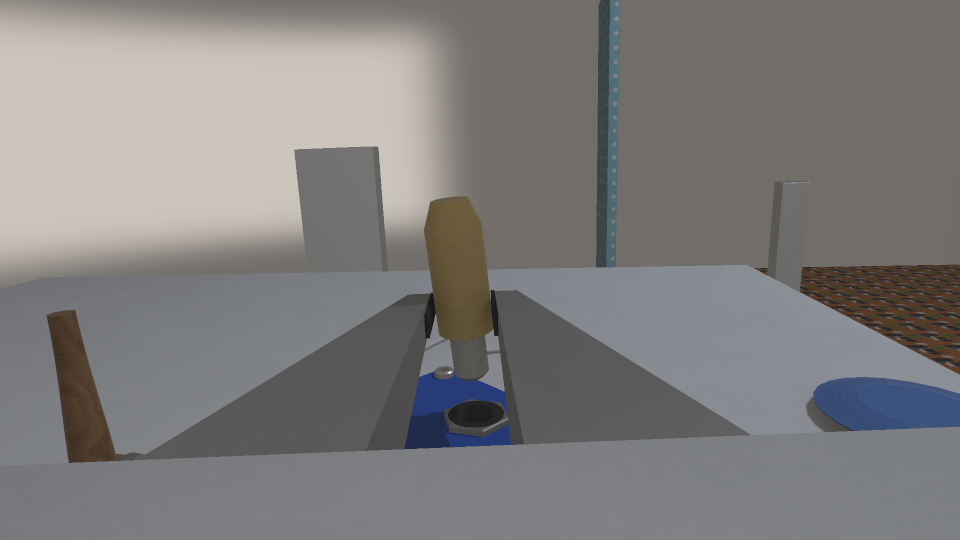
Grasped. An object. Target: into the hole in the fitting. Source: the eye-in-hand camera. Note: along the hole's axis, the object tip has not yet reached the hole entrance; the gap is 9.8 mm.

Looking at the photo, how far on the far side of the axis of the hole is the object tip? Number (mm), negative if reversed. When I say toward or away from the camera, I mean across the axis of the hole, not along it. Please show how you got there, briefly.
Tip at (472, 375), hole at (476, 413)
Gap along the axis ≈ 9.8 mm
Pushed straight in, it lands at (473, 407)
Its miss has a component of 6.4 px away from the camera
Scale that way ≈ 1.68 px/mm
Offset = 6.4 / 1.68 = 3.8 mm
=> +3.8

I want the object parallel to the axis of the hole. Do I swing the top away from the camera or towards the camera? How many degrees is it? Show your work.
If it were straight, the object would be seen about 66° from end-on
It's seen about 63° from end-on
Its top leans 66 - 63 = 3° towards the camera, so its tip points away from the camera
=> Away, 3°

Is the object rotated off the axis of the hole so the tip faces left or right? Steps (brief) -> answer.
Tip at (472, 375)
30 mm back along its center line: (458, 273)
If it were straight, that would be at (467, 271)
The difference has a component of 8.9 px left
At about 3.74 px/mm, that's 8.9 / 3.74 = 2.4 mm
Its top leans asin(2.4 / 30) = 5° that way, so its tip points right
=> Right

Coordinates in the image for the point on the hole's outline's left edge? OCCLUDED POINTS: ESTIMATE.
(457, 414)

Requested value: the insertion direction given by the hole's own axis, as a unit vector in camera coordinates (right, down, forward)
[0.04, 0.98, 0.21]

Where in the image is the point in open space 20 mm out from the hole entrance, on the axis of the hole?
(473, 345)

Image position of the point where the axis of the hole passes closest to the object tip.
(474, 380)

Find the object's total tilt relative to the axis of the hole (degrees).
6°
